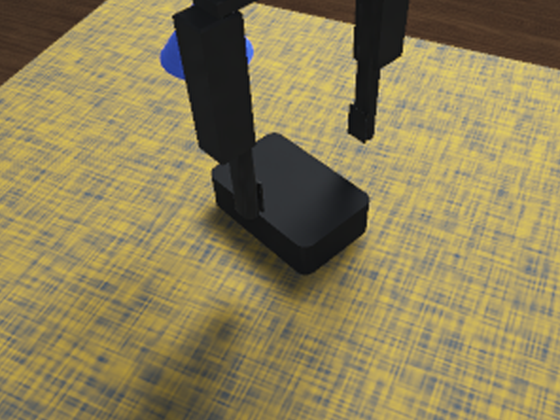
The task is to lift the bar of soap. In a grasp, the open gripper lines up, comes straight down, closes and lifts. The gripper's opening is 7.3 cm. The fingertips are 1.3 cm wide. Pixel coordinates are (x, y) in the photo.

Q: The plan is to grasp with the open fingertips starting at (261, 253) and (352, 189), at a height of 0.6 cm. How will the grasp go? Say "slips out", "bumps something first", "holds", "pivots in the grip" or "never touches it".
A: holds
